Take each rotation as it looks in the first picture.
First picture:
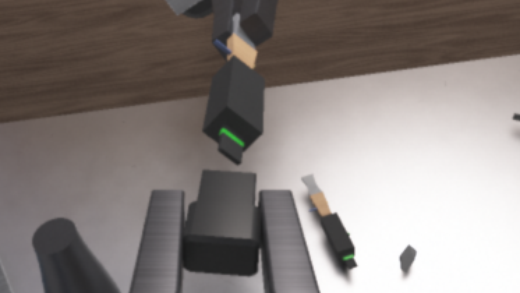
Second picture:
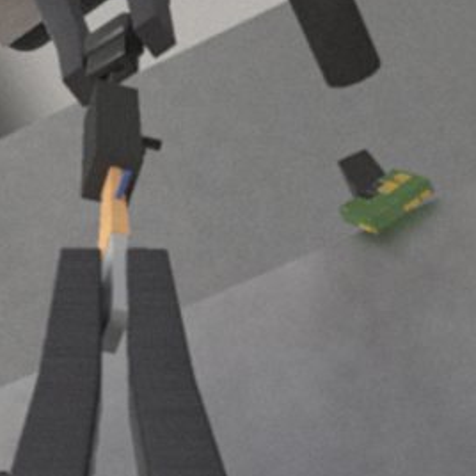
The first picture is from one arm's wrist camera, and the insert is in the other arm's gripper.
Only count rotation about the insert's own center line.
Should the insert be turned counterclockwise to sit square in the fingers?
No

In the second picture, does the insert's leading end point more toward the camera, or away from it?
Away
